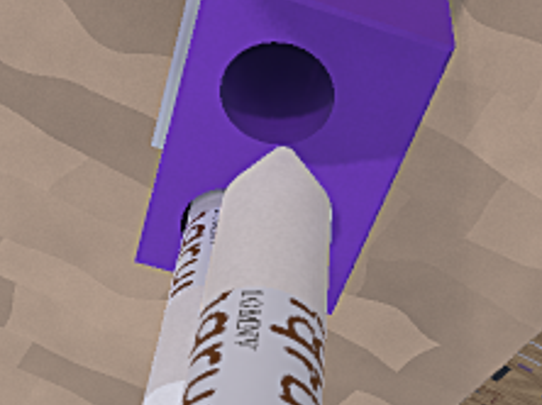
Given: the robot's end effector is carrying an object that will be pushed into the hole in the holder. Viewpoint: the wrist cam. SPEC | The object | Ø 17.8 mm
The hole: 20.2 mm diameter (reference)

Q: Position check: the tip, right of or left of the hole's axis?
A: Right
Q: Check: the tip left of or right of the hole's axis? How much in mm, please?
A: Right, 3 mm
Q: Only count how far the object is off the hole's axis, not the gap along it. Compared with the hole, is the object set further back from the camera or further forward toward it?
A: Further back
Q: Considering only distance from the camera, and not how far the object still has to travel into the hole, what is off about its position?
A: It is too far from the camera
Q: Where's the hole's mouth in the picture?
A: (277, 95)
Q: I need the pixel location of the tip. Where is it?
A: (283, 157)
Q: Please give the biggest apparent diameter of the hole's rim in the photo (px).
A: 115 px
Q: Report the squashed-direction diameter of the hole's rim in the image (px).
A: 101 px
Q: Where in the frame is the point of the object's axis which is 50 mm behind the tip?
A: (256, 363)
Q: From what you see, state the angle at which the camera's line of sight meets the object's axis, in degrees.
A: 33.1°
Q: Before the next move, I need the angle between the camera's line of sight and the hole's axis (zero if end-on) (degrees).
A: 29.5°
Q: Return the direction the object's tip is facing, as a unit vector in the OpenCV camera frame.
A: [0.05, -0.66, 0.75]
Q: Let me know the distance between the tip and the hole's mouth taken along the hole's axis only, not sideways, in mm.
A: 9 mm
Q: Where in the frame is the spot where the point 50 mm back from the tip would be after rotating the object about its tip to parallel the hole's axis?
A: (258, 363)
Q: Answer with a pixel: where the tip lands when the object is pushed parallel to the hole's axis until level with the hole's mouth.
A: (286, 129)
